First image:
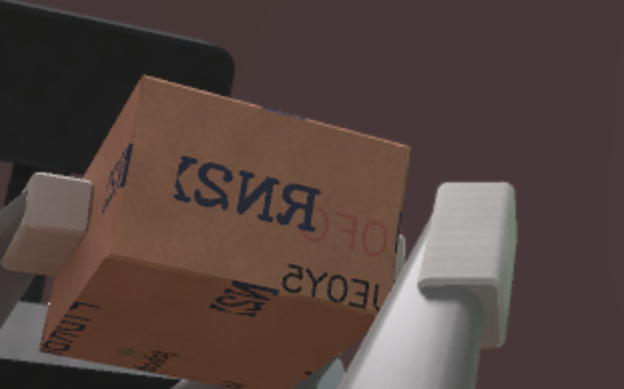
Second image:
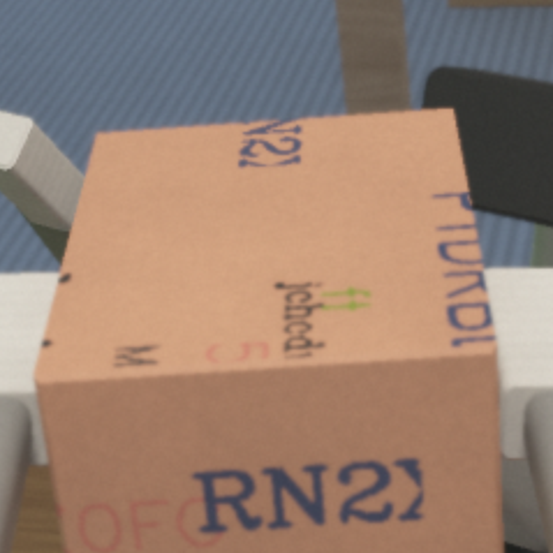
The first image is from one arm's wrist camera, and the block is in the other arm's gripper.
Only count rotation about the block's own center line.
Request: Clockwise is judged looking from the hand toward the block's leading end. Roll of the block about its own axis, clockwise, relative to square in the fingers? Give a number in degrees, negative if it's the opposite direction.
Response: -4.3
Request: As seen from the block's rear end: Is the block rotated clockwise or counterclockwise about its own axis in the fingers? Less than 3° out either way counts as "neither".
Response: Counterclockwise
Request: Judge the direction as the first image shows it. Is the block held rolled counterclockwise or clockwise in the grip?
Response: Clockwise
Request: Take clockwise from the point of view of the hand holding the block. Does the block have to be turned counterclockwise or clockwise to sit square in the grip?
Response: Clockwise
